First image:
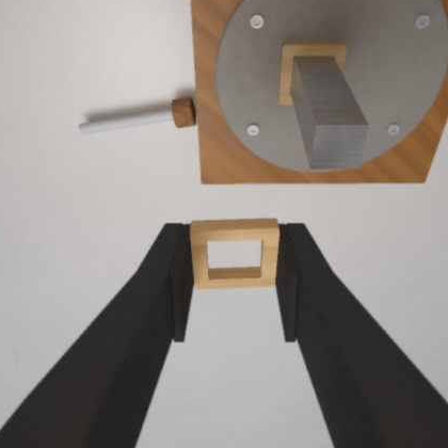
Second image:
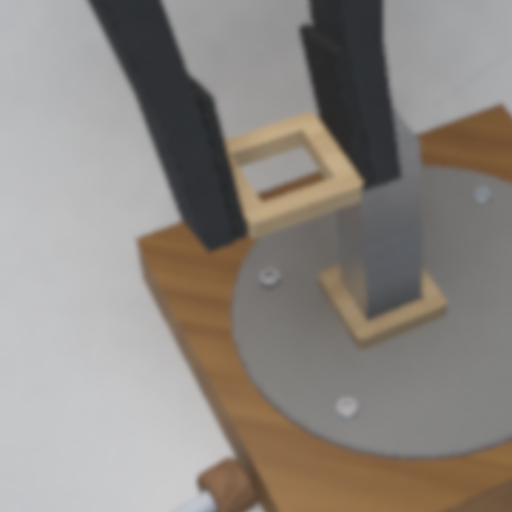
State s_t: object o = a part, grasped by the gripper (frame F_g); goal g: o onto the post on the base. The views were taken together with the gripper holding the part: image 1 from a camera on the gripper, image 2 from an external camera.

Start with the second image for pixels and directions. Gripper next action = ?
Shift the part 17.7 mm right and 29.3 mm farther from the camera. Then push it straight on.

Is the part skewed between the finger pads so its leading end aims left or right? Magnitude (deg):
Hard to tell from this view: somewhere between 8° left and 22° right. I'd look again from closer, or from another side.
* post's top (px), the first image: (338, 147)
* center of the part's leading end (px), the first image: (234, 249)
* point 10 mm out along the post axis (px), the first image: (346, 169)
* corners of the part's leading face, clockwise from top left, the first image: (190, 219), (277, 216), (272, 275), (195, 277)
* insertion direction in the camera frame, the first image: [-0.01, -0.63, 0.78]
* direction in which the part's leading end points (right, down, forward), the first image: [-0.05, -0.63, 0.78]
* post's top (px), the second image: (374, 131)
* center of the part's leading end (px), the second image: (283, 182)
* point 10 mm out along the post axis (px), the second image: (372, 94)
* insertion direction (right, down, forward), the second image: [0.01, 0.76, 0.65]
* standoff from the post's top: 16.9 mm
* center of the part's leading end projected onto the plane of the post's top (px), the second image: (289, 246)
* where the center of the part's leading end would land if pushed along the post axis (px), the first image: (233, 207)
